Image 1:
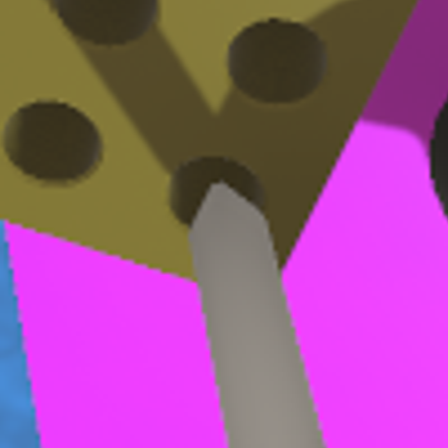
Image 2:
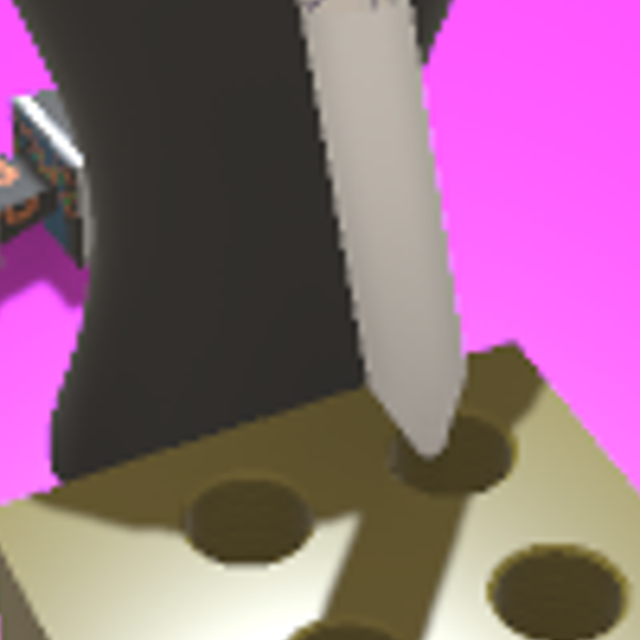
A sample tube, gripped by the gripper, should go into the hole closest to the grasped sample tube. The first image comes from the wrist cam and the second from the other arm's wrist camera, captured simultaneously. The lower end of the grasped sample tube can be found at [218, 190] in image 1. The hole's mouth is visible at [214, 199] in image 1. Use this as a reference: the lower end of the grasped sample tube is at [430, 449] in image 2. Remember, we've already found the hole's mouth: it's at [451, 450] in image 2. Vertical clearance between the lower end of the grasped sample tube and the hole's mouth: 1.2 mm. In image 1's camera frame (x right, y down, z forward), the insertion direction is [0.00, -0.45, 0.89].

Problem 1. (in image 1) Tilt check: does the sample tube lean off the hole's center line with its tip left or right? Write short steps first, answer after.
Tip at [218, 190]
30 mm back along its center line: [259, 370]
If it were straight, that would be at [193, 372]
The difference has a component of 64.8 px right
At about 9.94 px/mm, that's 64.8 / 9.94 = 6.5 mm
Its tail end leans asin(6.5 / 30) = 13° that way, so its tip points left
So: left

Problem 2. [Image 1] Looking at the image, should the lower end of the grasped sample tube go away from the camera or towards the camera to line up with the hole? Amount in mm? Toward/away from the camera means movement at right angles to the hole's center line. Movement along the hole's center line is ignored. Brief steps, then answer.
Image 1: tip at [218, 190], hole at [214, 199]
Image 2: tip at [430, 449], hole at [451, 450]
Let g be the gap along the axis, d the offset away from image 1's camera, and s the offset to the right in image 1
s ≈ 0.4 mm
In image 1 it looks -1.1 mm out along the axis: 0.61 g + 0.79 d = -1.1
In image 2 it looks -1.9 mm across the axis (right is positive): 0.74 d - 0.68 s = -1.9
Solving: g = 1.0 mm, d = -2.2 mm
So: away, 2.2 mm

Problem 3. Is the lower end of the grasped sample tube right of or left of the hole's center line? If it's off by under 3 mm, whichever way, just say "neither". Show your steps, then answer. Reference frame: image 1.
Tip at [218, 190], hole at [214, 199]
Gap along the axis ≈ 1.2 mm
Pushed straight in, it lands at [219, 184]
Its miss has a component of 3.1 px right
Scale that way ≈ 8.39 px/mm
Offset = 3.1 / 8.39 = 0.4 mm
So: neither

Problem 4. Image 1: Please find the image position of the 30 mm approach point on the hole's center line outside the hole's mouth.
[188, 380]

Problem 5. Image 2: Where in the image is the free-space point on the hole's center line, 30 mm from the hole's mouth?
[460, 189]

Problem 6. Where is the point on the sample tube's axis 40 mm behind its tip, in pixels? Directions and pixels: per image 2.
[364, 55]

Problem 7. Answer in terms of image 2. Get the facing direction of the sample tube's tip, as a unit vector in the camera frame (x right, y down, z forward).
[0.14, 0.79, 0.59]

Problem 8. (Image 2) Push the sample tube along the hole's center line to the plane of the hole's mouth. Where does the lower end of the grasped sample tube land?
[430, 458]
